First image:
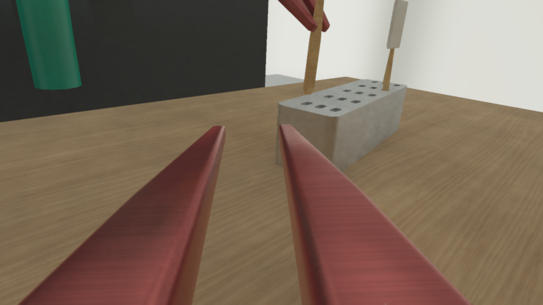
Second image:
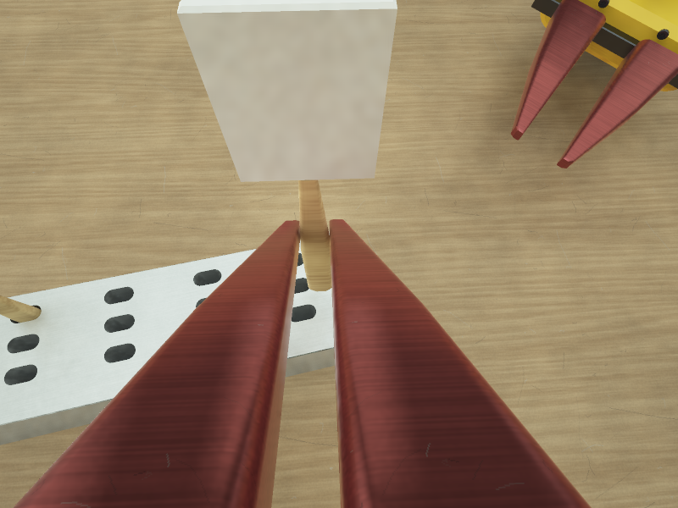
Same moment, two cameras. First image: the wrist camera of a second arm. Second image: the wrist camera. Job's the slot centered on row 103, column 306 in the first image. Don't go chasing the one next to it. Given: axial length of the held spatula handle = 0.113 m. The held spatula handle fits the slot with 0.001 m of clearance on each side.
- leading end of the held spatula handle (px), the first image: (307, 94)
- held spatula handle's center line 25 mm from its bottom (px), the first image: (312, 57)
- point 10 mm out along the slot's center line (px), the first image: (307, 90)
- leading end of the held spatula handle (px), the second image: (320, 288)
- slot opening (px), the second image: (302, 313)
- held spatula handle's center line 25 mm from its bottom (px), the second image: (317, 262)
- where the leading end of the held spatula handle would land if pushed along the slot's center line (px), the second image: (321, 295)
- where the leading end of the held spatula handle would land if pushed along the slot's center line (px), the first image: (306, 107)

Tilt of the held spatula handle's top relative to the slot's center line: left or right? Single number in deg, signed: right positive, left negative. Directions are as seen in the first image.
2.1

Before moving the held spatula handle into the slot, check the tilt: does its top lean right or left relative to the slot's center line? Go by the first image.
right

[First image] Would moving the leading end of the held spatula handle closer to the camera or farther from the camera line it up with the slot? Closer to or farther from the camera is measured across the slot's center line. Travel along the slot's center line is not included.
farther

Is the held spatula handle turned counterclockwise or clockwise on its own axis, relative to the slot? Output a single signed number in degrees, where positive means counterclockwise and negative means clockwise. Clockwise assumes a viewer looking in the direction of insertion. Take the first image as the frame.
-11.3

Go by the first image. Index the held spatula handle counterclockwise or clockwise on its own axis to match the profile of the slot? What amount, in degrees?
11.3 deg counterclockwise

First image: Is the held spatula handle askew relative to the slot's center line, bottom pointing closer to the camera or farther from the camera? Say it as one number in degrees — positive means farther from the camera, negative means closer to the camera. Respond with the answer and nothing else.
-0.6

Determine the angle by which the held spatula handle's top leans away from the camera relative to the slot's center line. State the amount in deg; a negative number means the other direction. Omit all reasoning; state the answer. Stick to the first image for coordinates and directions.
0.6
